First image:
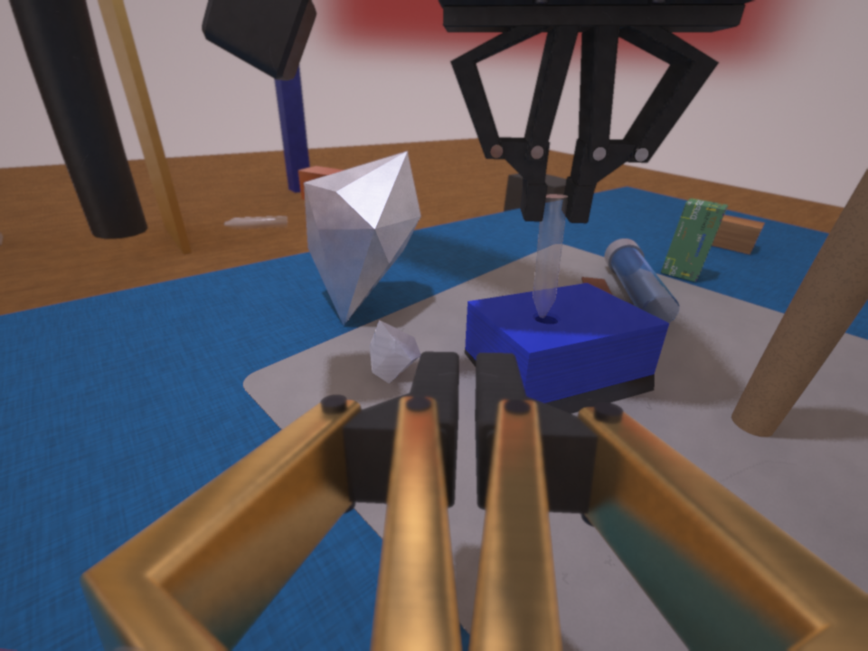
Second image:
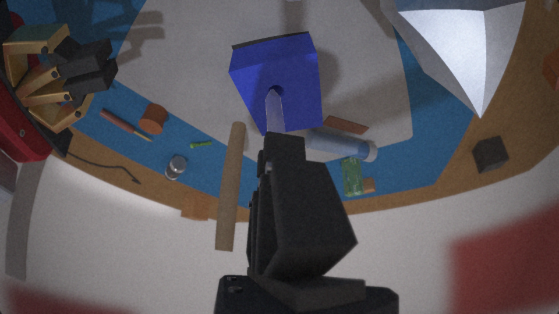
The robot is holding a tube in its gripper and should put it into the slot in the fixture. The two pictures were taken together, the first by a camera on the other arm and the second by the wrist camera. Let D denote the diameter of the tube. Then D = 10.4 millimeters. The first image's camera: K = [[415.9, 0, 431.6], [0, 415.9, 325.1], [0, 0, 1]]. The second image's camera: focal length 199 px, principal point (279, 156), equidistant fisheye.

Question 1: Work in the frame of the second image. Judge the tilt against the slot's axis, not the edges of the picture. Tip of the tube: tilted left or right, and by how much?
Left by 2°
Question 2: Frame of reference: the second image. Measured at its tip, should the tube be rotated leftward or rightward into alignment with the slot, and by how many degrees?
Rightward, 2°
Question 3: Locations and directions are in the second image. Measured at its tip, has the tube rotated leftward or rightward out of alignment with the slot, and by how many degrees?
Leftward, 2°
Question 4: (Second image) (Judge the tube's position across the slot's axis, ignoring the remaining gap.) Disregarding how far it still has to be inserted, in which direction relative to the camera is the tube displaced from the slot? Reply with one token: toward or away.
toward
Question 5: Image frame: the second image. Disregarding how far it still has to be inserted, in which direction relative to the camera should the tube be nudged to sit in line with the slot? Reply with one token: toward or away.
away
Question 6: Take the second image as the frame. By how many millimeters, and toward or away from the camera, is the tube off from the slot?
3.8 mm toward the camera.
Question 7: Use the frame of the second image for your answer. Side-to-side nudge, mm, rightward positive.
2.6 mm
